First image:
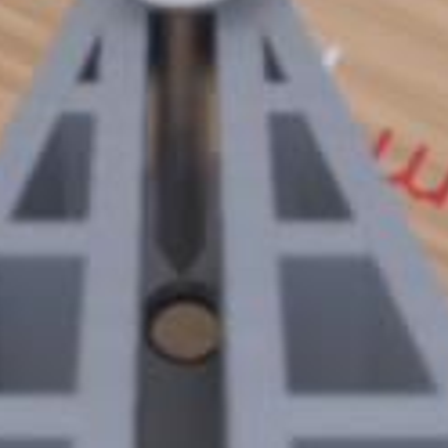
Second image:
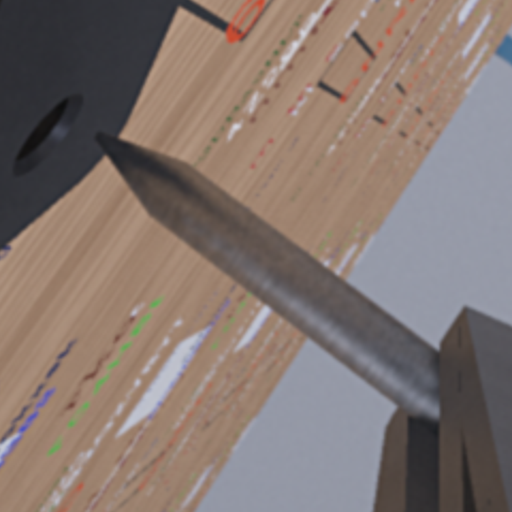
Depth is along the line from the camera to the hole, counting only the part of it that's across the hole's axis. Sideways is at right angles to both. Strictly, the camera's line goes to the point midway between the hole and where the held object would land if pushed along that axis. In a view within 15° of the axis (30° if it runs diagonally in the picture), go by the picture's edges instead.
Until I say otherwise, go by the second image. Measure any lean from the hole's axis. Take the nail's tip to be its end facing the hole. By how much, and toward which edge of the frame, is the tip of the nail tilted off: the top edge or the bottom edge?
2° toward the bottom edge
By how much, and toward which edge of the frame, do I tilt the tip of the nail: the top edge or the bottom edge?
2° toward the top edge
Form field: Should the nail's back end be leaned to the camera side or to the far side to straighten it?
The back end should be leaned 3° to the camera side.
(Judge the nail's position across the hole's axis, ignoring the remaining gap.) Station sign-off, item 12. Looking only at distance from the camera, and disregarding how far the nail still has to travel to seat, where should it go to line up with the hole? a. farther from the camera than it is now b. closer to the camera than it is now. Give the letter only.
b
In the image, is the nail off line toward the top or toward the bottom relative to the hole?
Toward the top
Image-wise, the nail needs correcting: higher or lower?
Lower
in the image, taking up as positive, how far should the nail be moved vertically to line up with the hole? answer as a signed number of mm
-2 mm
